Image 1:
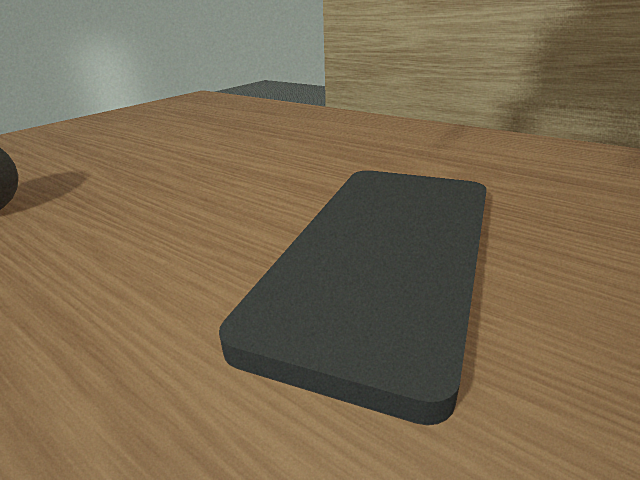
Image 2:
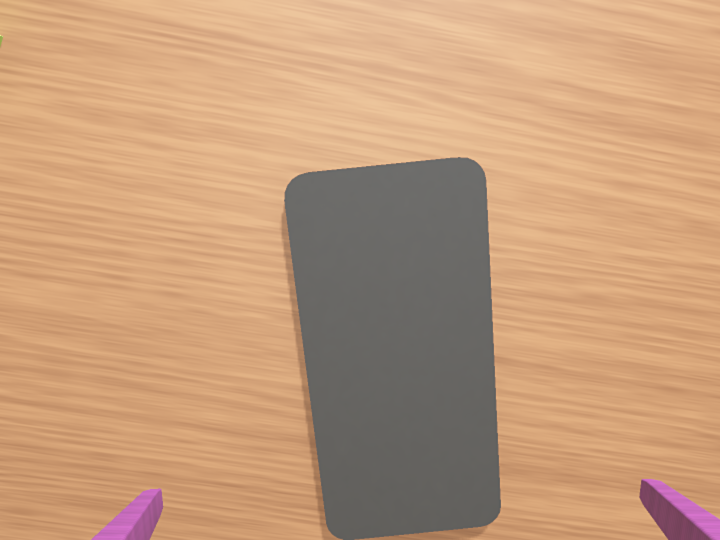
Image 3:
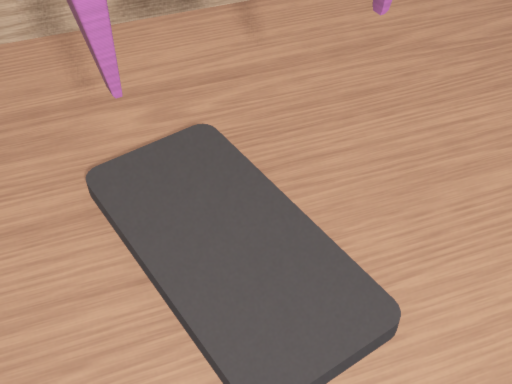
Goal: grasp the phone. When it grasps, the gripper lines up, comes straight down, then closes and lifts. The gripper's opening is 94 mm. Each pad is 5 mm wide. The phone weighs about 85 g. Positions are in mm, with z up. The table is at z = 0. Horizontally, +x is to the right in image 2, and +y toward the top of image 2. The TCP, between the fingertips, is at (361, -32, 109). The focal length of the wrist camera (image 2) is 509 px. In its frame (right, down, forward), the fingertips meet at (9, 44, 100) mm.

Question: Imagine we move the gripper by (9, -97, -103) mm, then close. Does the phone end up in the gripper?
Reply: No
